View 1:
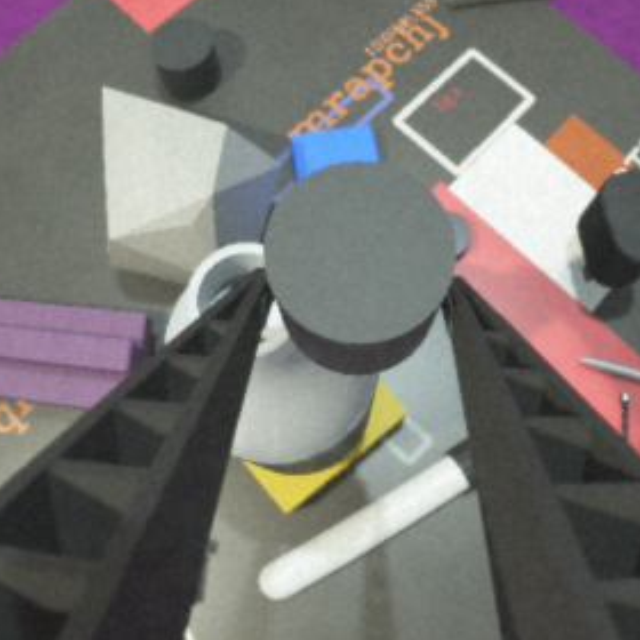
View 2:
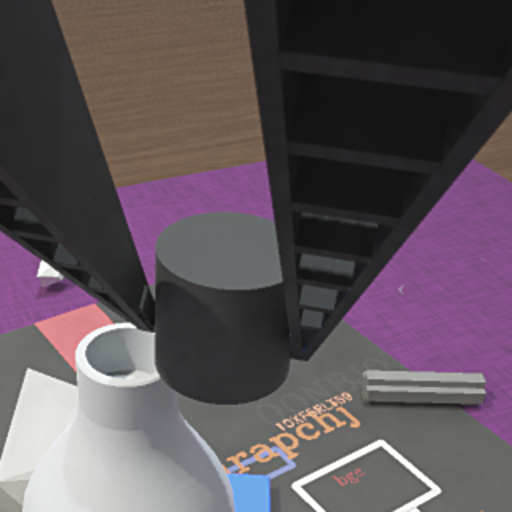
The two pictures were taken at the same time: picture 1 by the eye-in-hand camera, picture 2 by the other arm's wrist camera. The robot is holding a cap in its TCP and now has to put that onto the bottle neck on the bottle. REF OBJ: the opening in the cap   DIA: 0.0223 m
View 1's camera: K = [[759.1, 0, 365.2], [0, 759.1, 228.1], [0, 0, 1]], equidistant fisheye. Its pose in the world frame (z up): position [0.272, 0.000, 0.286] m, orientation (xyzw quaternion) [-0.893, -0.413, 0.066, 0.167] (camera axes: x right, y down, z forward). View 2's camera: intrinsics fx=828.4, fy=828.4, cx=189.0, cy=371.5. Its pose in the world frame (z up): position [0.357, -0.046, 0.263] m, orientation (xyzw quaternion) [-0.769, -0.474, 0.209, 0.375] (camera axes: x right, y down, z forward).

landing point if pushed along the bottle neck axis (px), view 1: x=357, y=301
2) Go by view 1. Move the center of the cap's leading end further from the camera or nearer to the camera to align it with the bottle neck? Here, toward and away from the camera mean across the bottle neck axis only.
further
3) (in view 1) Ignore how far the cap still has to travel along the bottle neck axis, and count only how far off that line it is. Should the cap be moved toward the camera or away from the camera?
away from the camera
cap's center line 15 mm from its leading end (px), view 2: x=226, y=299
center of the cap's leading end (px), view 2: x=221, y=361
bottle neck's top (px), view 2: x=127, y=352
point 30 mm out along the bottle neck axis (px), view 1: x=216, y=241
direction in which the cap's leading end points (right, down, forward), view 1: [-0.02, 0.35, 0.94]
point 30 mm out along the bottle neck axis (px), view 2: x=124, y=223
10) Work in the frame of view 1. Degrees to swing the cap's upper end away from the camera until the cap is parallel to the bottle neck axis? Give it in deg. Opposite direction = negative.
0
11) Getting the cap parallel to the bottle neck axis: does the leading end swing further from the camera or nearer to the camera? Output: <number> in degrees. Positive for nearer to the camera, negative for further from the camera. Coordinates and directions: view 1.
0
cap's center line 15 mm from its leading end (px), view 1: x=359, y=272
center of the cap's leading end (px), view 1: x=357, y=298
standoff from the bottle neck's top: 1.9 mm
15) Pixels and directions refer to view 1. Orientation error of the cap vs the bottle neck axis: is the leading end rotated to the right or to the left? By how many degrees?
0 deg
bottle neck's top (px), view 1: x=244, y=298
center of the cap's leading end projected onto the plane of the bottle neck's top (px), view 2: x=221, y=368
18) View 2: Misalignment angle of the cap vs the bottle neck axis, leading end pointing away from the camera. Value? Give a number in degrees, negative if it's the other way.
0
